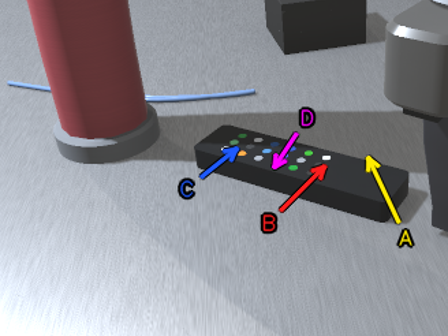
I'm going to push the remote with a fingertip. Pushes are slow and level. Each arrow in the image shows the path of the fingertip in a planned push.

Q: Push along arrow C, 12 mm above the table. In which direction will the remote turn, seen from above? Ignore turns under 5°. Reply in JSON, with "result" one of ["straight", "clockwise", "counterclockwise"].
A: {"result": "clockwise"}
